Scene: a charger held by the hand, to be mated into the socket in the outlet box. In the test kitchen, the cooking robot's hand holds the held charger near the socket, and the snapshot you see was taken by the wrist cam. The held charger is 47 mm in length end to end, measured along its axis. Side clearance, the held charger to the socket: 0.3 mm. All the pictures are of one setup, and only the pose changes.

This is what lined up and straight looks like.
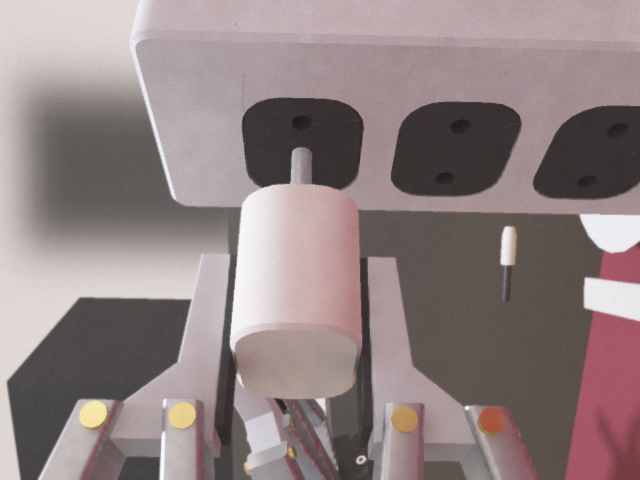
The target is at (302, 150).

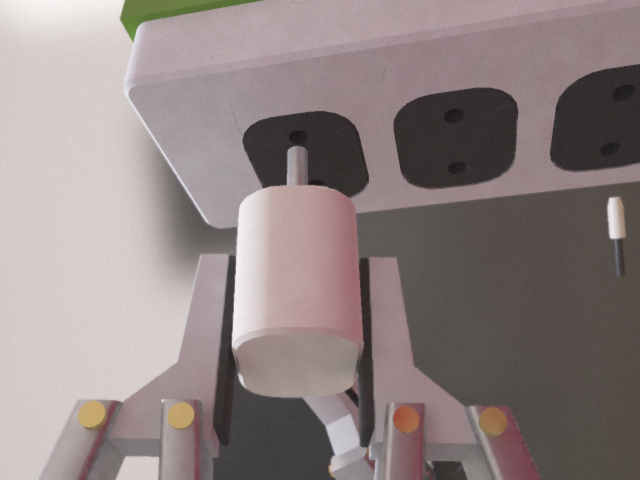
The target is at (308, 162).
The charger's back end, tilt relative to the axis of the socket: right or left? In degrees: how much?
2 degrees right
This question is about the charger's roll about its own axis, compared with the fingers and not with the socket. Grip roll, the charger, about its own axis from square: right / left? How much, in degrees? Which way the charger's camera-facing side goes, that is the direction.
0 degrees
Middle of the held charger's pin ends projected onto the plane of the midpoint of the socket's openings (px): (298, 144)
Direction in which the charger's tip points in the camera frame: [-0.02, -0.86, 0.51]
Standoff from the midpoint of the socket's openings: 9.6 mm

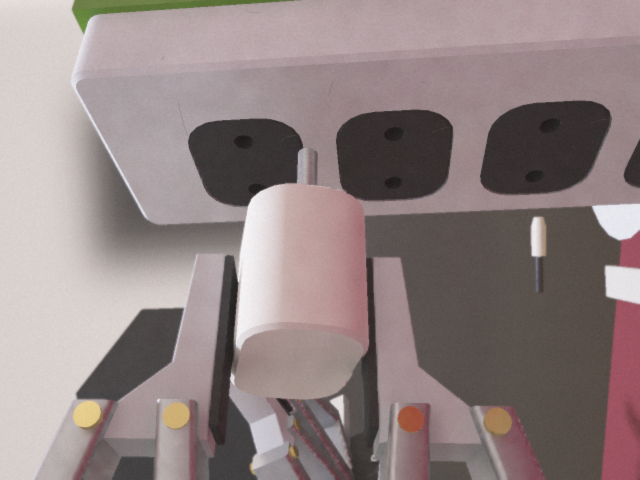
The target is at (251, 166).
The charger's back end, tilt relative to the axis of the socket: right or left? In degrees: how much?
0 degrees
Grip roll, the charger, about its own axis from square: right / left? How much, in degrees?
9 degrees right
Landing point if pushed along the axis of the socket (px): (302, 142)
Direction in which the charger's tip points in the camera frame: [0.01, -0.84, 0.54]
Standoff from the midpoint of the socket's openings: 11.1 mm

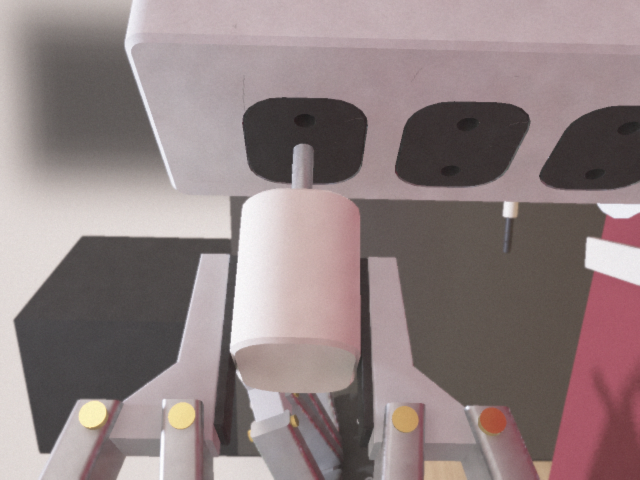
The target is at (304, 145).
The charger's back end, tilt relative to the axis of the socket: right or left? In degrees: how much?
1 degree left
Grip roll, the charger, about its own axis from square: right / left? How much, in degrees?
0 degrees
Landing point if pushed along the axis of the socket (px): (304, 145)
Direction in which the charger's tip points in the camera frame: [0.02, -0.89, 0.45]
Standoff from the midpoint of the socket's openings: 7.2 mm
